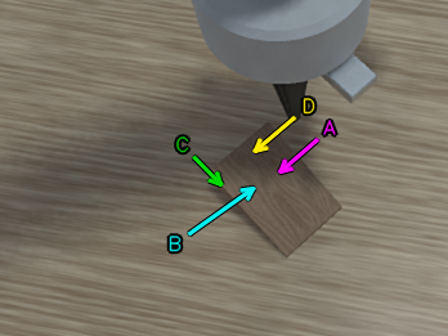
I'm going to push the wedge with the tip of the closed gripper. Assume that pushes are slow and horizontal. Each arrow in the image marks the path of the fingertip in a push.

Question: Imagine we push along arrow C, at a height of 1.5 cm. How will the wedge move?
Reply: It slides, and turns counterclockwise by about 15° (seen from above).
